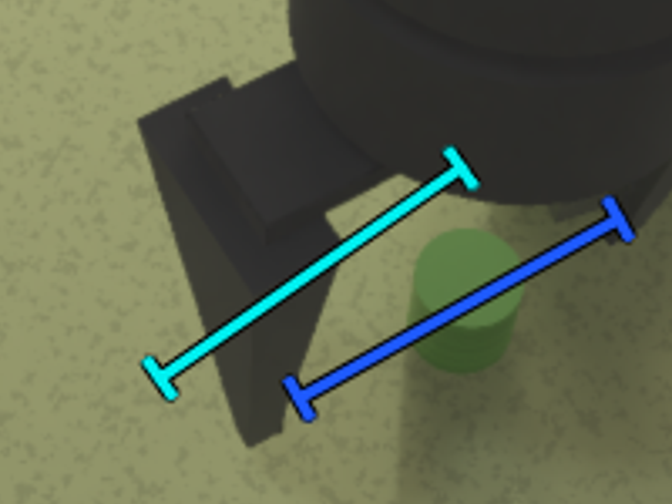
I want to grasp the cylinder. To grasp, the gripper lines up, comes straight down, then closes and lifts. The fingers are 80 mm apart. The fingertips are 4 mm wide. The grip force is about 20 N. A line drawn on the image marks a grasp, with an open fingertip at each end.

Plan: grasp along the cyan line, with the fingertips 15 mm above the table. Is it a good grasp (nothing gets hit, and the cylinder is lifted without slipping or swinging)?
No
